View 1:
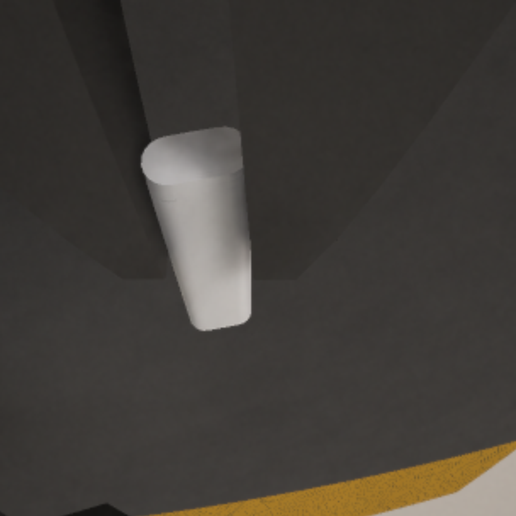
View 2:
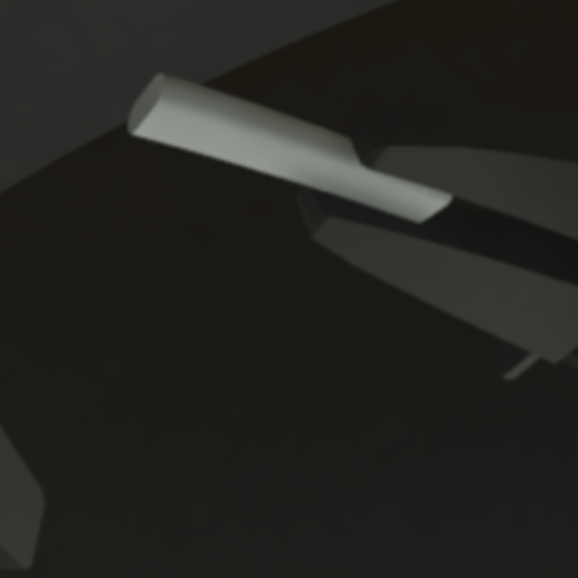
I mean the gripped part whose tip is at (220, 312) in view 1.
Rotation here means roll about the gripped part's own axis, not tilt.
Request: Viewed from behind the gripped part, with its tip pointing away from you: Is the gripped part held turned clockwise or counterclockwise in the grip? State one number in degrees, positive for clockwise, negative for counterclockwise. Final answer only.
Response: -12

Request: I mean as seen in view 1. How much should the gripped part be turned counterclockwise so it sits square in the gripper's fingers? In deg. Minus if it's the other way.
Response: -12

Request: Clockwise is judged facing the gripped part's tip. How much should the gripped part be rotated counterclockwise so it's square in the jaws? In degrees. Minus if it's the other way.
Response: 12

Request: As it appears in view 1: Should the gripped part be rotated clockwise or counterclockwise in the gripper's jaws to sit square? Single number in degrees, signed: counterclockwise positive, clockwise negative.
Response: -12
